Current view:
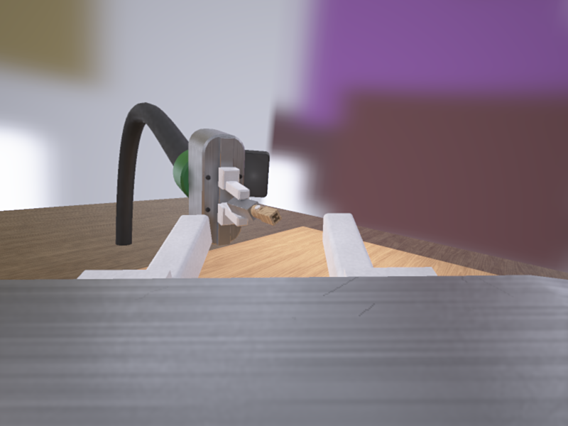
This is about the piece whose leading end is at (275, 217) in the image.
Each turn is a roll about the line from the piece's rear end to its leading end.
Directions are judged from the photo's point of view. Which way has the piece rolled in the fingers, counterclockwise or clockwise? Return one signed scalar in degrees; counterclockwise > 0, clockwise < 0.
+29
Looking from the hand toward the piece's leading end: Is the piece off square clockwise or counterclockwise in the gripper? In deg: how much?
clockwise, 29°
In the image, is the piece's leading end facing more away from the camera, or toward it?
toward
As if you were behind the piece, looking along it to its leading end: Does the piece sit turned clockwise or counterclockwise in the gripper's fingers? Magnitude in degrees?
clockwise, 29°
